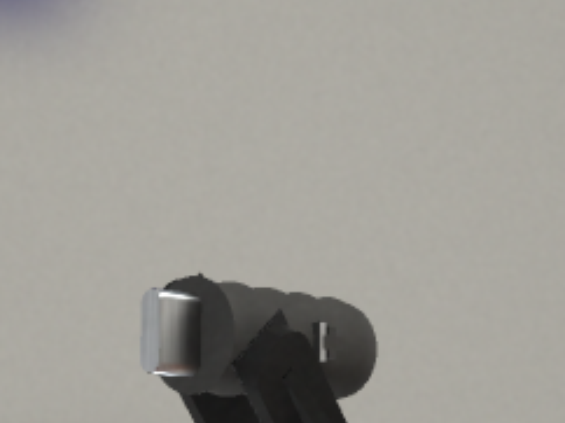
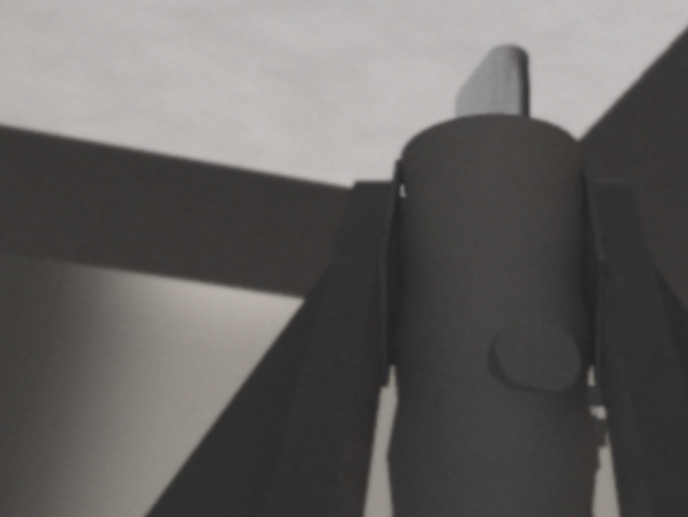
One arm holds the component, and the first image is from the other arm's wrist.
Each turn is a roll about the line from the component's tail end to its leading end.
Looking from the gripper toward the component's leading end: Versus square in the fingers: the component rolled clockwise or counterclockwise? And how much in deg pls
Clockwise, 23 degrees
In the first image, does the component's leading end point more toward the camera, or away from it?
Toward
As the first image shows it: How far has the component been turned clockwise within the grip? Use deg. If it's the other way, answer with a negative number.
-23
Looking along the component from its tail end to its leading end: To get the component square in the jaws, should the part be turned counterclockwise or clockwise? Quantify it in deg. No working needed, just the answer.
Counterclockwise, 23 degrees
